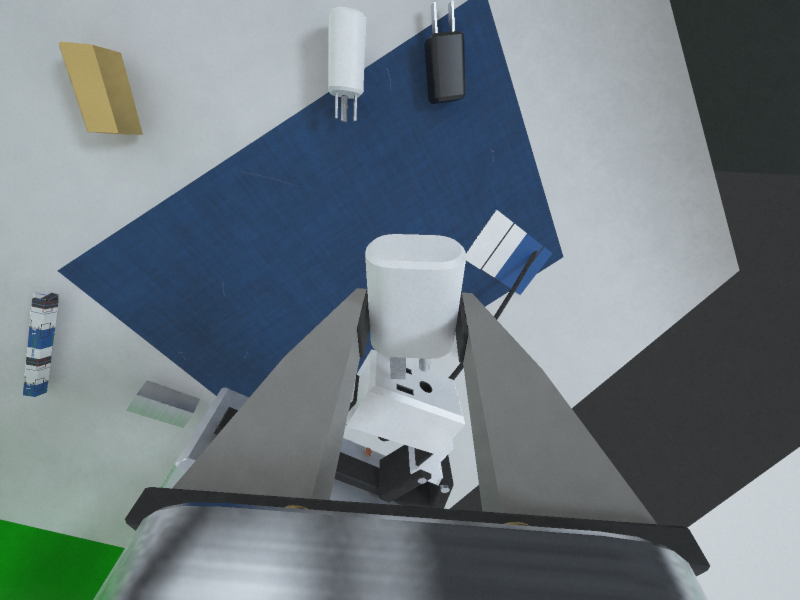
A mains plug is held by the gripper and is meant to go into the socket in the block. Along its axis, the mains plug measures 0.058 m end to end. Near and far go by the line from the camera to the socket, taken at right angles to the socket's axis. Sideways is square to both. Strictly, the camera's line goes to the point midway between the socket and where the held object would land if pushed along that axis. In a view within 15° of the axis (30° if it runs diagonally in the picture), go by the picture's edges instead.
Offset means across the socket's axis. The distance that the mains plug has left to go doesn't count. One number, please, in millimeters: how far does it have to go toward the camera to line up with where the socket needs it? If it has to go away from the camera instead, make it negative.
-2.6 mm
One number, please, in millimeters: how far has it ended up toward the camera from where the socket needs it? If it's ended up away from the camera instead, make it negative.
+2.6 mm
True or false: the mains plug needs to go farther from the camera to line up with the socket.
True
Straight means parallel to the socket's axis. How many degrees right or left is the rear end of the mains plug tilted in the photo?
21° left.
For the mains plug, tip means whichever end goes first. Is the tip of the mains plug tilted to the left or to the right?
The tip is tilted to the right.
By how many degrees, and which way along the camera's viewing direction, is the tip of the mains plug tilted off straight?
19° away from the camera
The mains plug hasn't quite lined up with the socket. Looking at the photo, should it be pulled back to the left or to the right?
It should be pulled back to the right.
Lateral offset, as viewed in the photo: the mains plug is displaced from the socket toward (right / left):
Left
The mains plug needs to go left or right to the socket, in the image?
Right
